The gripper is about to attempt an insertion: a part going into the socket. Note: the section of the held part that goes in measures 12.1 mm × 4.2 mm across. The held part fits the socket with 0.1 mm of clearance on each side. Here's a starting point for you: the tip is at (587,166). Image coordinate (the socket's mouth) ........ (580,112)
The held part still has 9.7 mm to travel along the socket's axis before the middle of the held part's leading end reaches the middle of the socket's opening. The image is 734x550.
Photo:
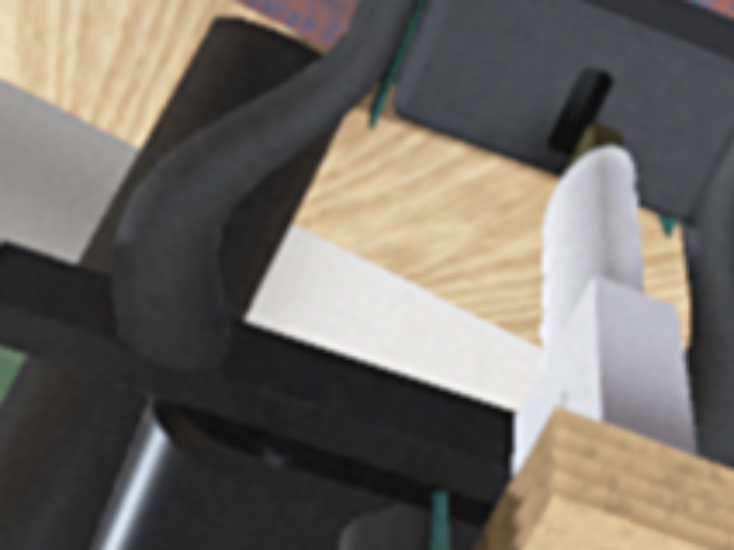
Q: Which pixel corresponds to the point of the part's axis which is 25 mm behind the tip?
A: (592,290)
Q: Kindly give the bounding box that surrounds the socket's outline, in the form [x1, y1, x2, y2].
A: [543, 63, 617, 158]
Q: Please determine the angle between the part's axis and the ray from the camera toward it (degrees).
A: 29
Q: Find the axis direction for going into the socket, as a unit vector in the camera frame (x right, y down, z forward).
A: [-0.02, -0.40, 0.92]
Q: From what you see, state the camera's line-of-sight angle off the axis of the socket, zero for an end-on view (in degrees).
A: 28
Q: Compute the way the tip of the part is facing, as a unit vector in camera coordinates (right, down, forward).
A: [0.02, -0.39, 0.92]
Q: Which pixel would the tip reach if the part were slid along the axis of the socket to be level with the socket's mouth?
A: (583,126)
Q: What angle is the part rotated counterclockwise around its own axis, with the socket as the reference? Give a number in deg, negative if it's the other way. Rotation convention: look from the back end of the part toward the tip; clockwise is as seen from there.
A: -1
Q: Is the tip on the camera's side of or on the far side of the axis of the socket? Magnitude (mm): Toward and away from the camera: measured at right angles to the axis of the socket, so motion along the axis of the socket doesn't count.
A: 2 mm to the far side
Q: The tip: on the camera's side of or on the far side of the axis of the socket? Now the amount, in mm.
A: 2 mm to the far side
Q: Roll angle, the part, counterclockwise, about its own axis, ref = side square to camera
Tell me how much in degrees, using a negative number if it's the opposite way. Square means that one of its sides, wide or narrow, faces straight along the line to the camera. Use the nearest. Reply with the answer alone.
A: -27
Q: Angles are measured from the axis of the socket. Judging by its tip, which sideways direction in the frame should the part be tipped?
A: Left
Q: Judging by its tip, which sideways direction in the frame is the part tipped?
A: Right
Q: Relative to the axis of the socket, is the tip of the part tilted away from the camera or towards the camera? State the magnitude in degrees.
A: 1° away
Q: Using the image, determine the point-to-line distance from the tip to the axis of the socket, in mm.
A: 2
